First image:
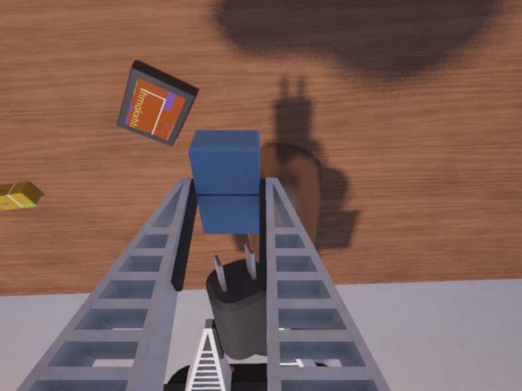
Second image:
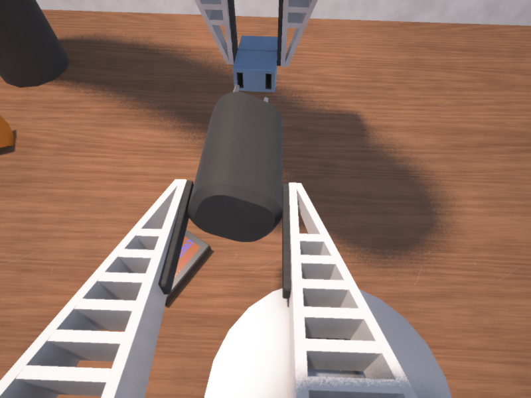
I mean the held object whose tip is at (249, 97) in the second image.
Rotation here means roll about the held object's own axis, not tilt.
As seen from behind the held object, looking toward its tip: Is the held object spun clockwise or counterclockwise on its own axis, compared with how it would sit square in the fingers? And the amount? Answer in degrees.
24 degrees clockwise
